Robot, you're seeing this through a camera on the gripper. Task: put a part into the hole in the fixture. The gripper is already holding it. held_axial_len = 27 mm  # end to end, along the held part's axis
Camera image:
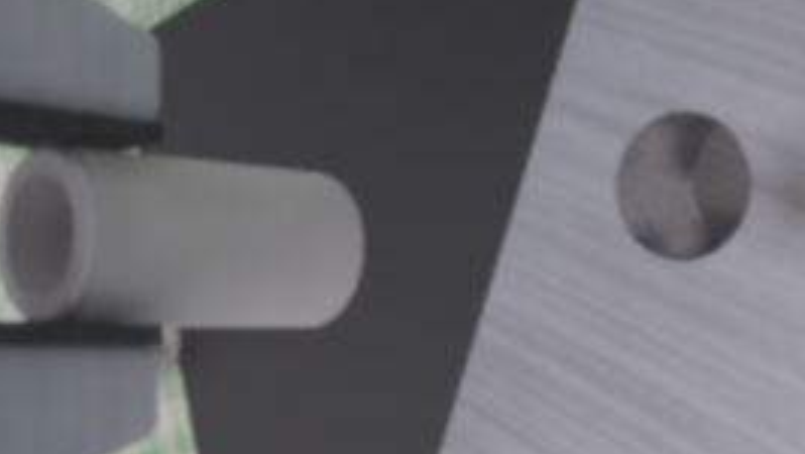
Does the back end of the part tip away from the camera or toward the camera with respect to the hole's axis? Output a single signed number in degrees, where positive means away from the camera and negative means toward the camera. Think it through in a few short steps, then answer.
If it were straight, the part would be seen about 47° from end-on
It's seen about 46° from end-on
Its back end leans 47 - 46 = 1° toward the camera, so its tip points away from the camera
=> -1
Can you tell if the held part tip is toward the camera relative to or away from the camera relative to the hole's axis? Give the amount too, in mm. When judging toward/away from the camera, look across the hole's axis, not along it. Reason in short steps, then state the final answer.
Tip at (307, 250), hole at (680, 187)
Gap along the axis ≈ 41.0 mm
Pushed straight in, it lands at (600, 219)
Its miss has a component of 81.9 px away from the camera
Scale that way ≈ 8.87 px/mm
Offset = 81.9 / 8.87 = 9.2 mm
=> Away, 9.2 mm
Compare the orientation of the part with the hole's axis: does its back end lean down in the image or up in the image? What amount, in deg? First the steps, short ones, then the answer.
Tip at (307, 250)
20 mm back along its center line: (113, 239)
If it were straight, that would be at (111, 270)
The difference has a component of 31.4 px up in the image
At about 13.4 px/mm, that's 31.4 / 13.4 = 2.3 mm
Its back end leans asin(2.3 / 20) = 7° that way, so its tip points down in the image
=> Up, 7°
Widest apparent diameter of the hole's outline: 150 px
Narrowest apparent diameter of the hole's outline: 135 px
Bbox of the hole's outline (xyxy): [615, 111, 751, 261]
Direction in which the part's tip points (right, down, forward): [0.79, -0.01, 0.62]
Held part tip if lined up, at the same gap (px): (384, 212)
